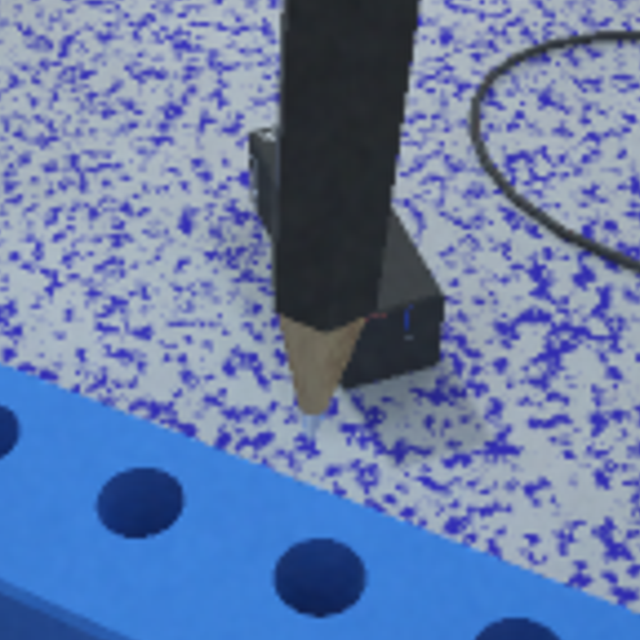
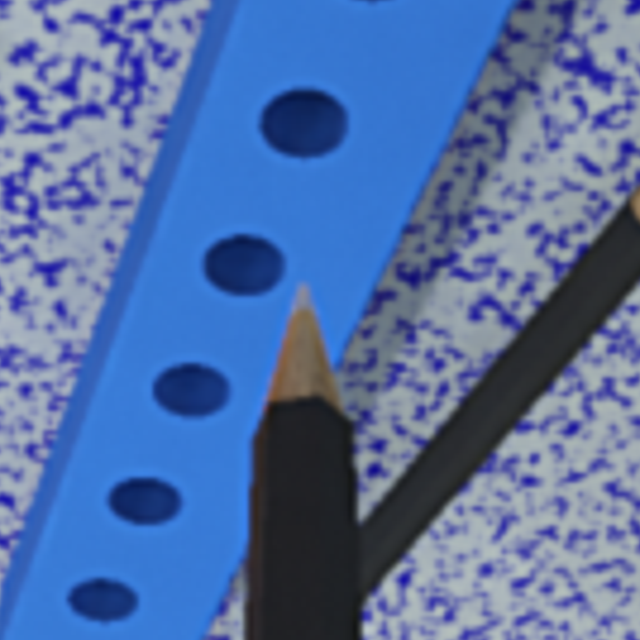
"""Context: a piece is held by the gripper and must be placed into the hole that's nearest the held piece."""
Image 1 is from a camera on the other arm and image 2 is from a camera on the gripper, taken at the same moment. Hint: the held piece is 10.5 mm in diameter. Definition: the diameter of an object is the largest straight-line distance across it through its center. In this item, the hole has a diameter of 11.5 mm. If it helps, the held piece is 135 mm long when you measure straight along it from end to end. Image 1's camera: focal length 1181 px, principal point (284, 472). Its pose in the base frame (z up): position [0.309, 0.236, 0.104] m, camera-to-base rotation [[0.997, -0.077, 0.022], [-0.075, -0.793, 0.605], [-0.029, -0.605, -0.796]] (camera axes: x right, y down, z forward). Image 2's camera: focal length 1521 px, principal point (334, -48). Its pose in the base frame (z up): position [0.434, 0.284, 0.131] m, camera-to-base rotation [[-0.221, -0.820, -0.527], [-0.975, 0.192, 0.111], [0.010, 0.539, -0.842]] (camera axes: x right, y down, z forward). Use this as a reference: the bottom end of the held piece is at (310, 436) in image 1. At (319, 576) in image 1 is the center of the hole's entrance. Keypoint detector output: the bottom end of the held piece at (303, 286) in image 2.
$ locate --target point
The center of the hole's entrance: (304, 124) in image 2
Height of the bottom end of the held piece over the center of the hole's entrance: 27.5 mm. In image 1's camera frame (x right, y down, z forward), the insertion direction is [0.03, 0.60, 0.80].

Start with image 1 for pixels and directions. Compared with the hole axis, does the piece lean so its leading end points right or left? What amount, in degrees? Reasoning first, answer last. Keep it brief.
Leading end at (310, 436)
30 mm back along its center line: (329, 216)
If it were straight, that would be at (305, 212)
The difference has a component of 23.7 px right
At about 11.94 px/mm, that's 23.7 / 11.94 = 2.0 mm
Its rear end leans asin(2.0 / 30) = 4° that way, so its leading end points left
=> left, 4 deg
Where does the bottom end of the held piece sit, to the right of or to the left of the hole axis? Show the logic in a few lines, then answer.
Leading end at (310, 436), hole at (319, 576)
Gap along the axis ≈ 27.5 mm
Pushed straight in, it lands at (312, 576)
Its miss has a component of 7.1 px left
Scale that way ≈ 8.16 px/mm
Offset = 7.1 / 8.16 = 0.9 mm
=> left
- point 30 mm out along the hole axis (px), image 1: (318, 421)
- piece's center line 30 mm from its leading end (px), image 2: (303, 501)
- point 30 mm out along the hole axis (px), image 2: (302, 297)
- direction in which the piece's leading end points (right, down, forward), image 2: [-0.02, -0.48, 0.88]
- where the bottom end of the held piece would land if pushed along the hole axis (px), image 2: (305, 129)
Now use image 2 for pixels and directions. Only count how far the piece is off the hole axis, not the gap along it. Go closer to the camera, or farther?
Closer.
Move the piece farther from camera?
No
